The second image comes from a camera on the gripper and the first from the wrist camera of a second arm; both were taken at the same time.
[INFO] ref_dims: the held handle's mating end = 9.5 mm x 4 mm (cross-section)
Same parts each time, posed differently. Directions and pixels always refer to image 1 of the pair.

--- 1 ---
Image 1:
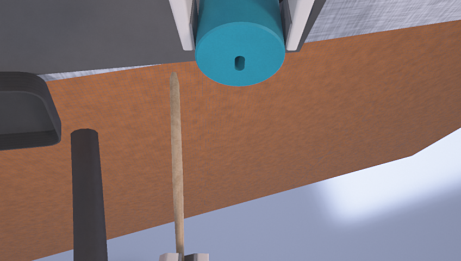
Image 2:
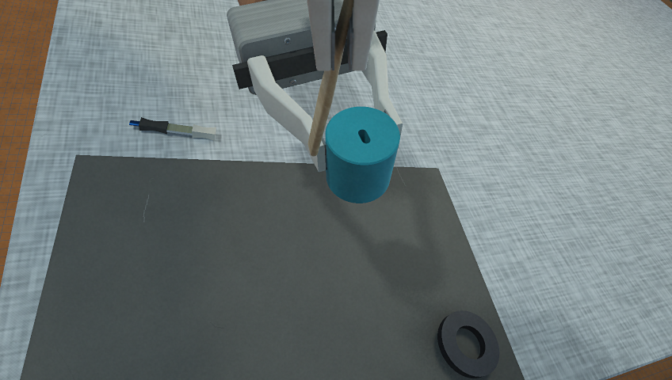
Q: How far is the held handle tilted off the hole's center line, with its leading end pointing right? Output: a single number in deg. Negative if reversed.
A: -6.3

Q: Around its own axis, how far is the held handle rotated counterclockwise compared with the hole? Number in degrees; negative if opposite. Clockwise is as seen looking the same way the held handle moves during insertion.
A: -4.1

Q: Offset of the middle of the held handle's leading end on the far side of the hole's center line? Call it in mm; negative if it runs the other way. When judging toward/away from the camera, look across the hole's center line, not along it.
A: 7.0

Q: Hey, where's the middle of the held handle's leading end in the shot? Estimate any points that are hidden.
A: (174, 74)

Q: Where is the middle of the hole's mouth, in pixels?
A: (239, 63)

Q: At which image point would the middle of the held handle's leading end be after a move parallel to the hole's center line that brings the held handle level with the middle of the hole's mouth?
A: (175, 68)

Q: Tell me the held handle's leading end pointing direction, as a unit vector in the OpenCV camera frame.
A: [-0.09, -0.96, 0.26]

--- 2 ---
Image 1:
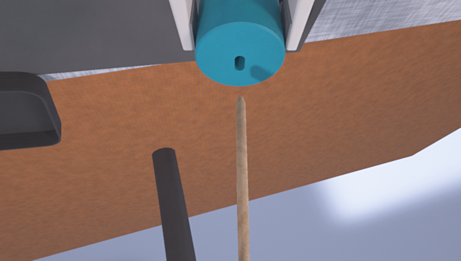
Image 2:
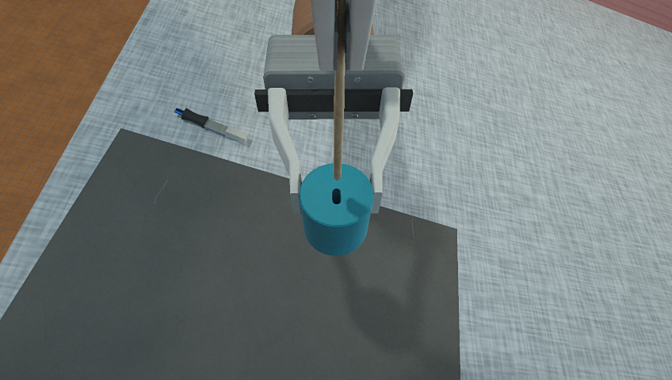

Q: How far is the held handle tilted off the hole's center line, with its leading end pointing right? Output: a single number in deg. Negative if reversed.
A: 0.0

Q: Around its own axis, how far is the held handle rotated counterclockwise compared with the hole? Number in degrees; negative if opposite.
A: 0.0

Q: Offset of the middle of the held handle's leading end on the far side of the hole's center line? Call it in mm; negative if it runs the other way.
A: 0.0

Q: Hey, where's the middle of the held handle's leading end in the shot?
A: (240, 99)

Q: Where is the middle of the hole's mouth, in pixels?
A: (239, 63)

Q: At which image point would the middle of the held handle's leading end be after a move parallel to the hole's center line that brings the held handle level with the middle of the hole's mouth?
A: (239, 63)

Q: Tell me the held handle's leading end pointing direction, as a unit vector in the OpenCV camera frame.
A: [0.00, -0.89, 0.46]

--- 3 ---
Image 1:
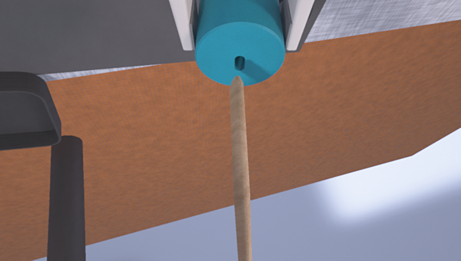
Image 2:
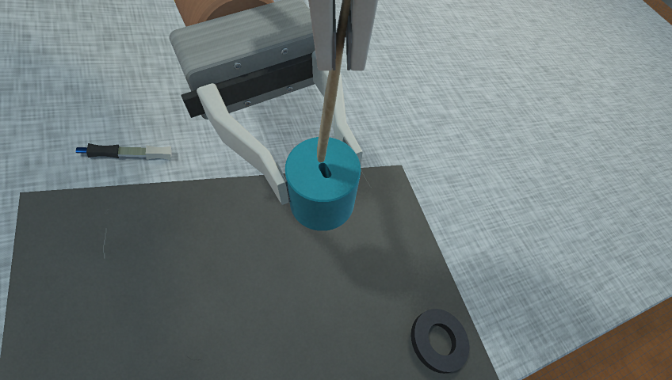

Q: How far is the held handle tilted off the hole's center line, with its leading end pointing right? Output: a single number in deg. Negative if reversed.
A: -1.8

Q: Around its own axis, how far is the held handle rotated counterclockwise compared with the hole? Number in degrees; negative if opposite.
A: -22.3

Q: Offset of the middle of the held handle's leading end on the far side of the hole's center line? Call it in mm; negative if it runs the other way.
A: -2.3

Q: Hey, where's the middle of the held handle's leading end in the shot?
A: (235, 79)

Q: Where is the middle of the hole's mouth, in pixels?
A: (239, 63)

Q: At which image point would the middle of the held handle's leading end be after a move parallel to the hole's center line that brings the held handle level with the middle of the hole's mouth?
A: (235, 60)

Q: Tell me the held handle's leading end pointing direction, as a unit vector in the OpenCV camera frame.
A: [-0.03, -0.93, 0.38]

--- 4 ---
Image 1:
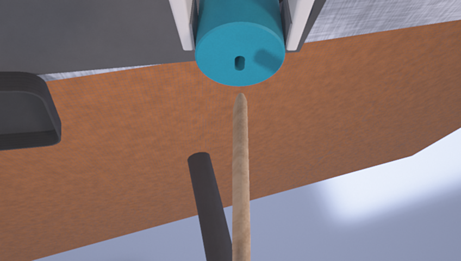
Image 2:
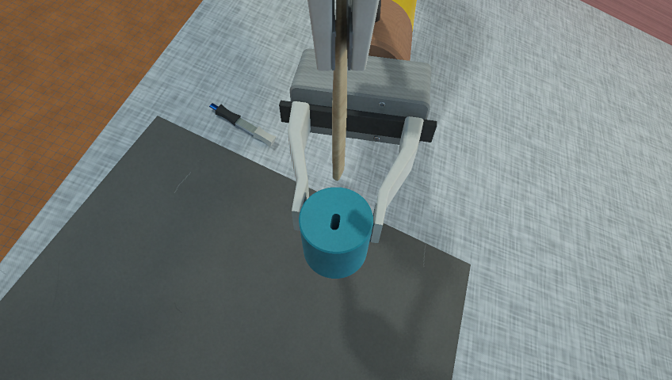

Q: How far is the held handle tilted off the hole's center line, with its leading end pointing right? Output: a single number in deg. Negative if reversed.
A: 0.5

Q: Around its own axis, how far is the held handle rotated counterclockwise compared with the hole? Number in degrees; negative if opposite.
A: -14.9

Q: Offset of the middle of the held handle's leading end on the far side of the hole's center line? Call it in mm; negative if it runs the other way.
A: -12.4

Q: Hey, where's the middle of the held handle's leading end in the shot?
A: (239, 97)

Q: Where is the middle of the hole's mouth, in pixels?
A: (239, 63)

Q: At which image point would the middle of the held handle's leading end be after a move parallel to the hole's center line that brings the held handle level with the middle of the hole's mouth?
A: (238, 44)

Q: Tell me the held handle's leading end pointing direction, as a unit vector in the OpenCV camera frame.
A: [0.01, -0.88, 0.47]
